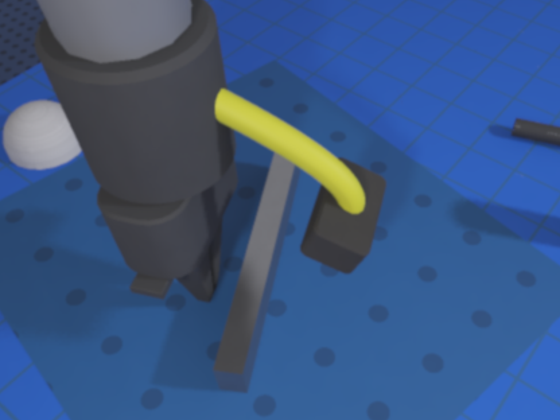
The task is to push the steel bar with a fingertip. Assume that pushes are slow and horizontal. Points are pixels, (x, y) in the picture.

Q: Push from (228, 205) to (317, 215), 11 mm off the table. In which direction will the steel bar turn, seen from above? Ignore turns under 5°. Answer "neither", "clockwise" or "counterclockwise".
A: clockwise

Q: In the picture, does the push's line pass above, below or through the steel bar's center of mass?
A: Above it

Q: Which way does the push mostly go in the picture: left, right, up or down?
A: right
